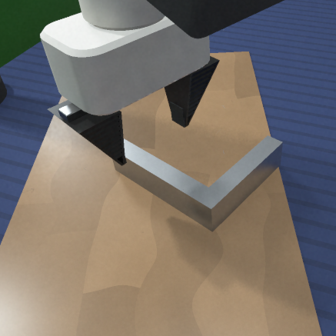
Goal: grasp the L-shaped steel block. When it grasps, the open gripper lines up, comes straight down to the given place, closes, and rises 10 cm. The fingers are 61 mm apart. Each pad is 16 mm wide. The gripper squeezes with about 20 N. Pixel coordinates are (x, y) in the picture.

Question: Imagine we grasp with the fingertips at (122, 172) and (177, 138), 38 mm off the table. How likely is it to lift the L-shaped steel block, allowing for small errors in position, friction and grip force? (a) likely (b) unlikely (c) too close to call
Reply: b
